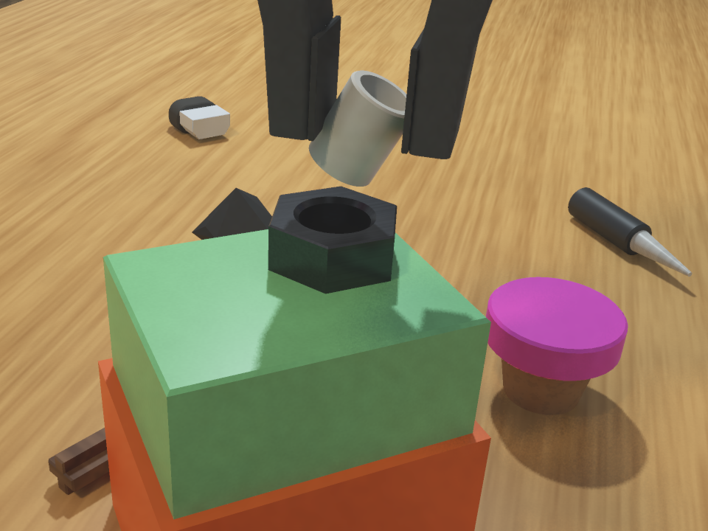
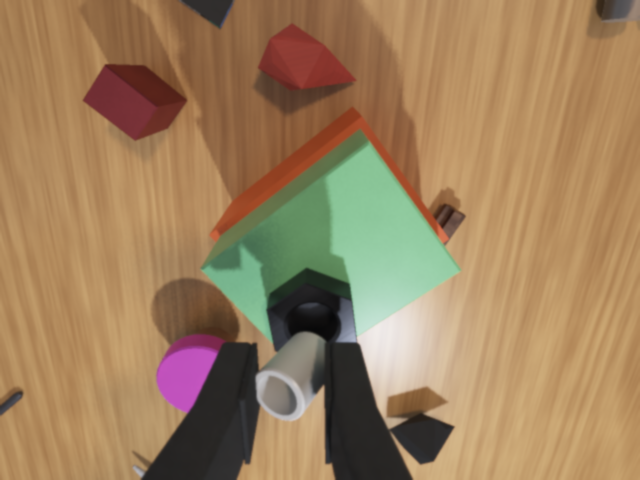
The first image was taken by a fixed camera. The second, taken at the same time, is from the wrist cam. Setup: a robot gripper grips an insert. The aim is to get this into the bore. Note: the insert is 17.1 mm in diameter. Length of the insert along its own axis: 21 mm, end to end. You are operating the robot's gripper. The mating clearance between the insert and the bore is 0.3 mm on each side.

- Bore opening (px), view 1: (335, 214)
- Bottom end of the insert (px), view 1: (340, 162)
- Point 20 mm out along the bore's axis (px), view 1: (339, 136)
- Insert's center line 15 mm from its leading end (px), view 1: (372, 112)
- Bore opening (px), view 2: (312, 327)
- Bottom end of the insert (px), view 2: (311, 355)
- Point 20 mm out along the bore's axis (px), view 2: (311, 363)
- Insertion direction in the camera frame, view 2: [0.00, -0.37, 0.93]
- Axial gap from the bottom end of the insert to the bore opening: 12.5 mm
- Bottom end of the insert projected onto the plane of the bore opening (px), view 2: (312, 333)
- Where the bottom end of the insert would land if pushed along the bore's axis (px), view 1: (337, 209)
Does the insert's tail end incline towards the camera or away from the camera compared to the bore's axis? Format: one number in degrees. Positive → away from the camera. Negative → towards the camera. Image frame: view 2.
0
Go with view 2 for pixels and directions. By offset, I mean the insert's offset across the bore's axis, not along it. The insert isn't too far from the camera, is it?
Yes, it is.
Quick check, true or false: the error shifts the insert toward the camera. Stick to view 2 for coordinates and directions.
False
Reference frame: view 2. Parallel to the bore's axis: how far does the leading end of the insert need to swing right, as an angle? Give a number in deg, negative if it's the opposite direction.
-27
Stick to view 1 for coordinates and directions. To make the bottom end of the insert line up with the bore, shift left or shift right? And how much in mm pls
0.6 mm left
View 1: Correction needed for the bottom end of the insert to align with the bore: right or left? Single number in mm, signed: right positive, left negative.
-0.6
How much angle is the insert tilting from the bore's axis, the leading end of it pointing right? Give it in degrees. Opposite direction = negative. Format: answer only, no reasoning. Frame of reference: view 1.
-26
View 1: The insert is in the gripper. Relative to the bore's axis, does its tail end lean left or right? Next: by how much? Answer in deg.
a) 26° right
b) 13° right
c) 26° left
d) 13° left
a
